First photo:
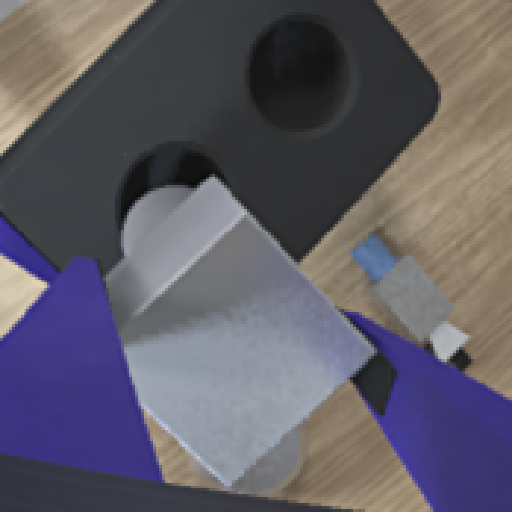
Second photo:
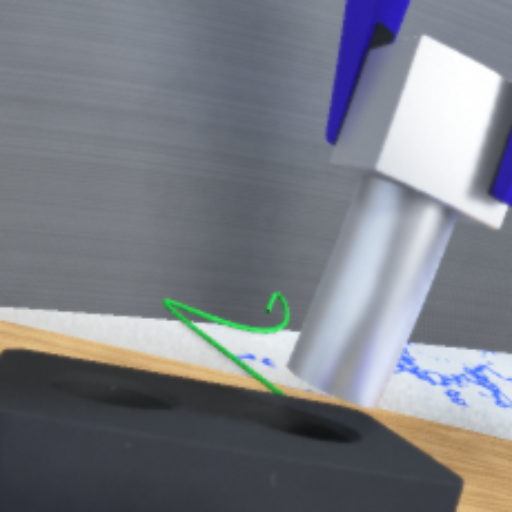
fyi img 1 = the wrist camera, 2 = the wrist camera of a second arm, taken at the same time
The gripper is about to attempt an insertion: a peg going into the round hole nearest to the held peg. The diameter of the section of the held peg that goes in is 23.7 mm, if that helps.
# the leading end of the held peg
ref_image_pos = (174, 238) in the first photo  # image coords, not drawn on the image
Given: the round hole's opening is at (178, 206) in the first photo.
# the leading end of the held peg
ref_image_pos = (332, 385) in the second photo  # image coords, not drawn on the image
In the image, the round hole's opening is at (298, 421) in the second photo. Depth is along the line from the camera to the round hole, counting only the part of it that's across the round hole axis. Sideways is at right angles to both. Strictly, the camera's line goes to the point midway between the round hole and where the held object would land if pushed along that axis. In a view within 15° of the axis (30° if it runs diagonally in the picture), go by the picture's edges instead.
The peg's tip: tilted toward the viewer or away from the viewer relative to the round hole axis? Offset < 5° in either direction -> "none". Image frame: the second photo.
none
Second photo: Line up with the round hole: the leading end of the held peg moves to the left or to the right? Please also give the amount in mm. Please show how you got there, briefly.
Tip at (332, 385), round hole at (298, 421)
Gap along the axis ≈ 9.7 mm
Pushed straight in, it lands at (322, 425)
Its miss has a component of 24.7 px to the right
Scale that way ≈ 4.24 px/mm
Offset = 24.7 / 4.24 = 5.8 mm
=> 5.8 mm left
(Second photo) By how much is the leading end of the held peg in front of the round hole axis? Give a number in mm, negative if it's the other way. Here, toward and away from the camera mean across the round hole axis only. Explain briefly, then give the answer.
The second photo: tip at (332, 385), round hole at (298, 421)
The first photo: tip at (174, 238), round hole at (178, 206)
Let g be the gap along the axis, d the offset away from the second photo's camera, and s the offset to the right in the second photo
s ≈ 5.8 mm
In the second photo it looks 10.2 mm out along the axis: 0.98 g + 0.19 d = 10.2
In the first photo it looks 2.7 mm out along the axis: 0.35 g + 0.75 d - 0.56 s = 2.7
Solving: g = 9.8 mm, d = 3.4 mm
=> -3.4
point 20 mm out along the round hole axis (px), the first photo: (206, 222)
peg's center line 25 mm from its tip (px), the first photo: (189, 266)
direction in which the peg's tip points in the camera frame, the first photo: [-0.05, -0.20, 0.98]
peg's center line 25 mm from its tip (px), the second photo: (374, 285)
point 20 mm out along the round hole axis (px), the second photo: (317, 337)
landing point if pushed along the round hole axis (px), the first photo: (161, 229)
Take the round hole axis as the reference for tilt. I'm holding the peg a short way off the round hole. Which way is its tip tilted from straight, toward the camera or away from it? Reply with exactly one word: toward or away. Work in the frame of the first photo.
away
